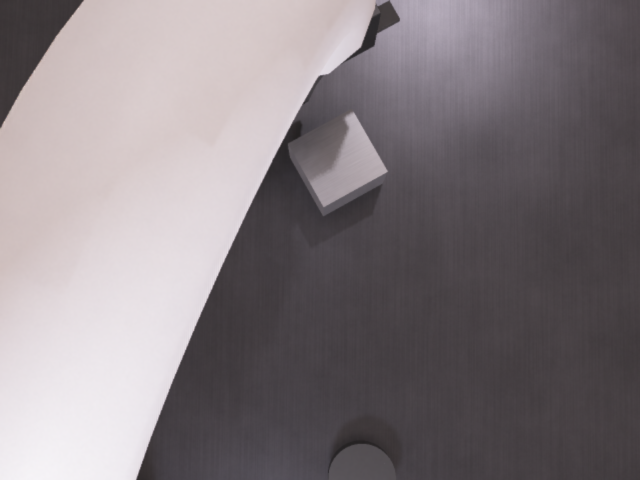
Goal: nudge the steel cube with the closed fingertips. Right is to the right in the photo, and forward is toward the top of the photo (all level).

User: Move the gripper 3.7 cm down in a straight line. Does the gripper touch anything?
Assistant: Yes
